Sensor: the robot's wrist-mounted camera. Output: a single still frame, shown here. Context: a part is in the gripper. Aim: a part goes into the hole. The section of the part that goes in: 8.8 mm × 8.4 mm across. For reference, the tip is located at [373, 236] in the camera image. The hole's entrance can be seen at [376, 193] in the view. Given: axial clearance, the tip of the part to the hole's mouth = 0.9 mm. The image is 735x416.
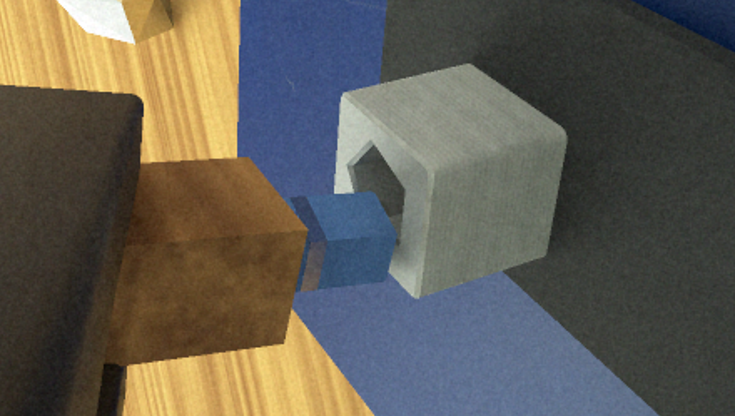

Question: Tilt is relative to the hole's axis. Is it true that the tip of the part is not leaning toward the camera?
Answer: Yes

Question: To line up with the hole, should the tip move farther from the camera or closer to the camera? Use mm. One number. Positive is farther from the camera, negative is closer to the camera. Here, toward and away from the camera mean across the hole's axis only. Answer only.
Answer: -2

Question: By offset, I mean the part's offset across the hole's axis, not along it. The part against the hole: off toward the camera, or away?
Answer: away

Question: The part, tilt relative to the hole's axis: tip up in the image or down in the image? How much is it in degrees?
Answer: Down, 9°

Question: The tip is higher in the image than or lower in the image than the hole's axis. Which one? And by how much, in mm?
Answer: Lower, 4 mm
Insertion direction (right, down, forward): [0.91, -0.17, 0.37]
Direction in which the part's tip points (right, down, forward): [0.92, 0.00, 0.39]
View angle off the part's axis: 59°
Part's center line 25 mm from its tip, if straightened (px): [141, 305]
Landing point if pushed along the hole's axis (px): [381, 234]
